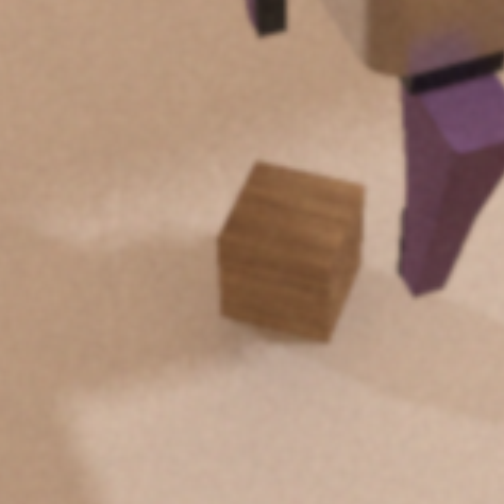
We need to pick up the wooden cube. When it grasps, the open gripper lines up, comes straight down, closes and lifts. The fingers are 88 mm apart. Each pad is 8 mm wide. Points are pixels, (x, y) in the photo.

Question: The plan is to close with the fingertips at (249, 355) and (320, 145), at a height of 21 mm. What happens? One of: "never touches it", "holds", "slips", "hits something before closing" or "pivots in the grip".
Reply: holds
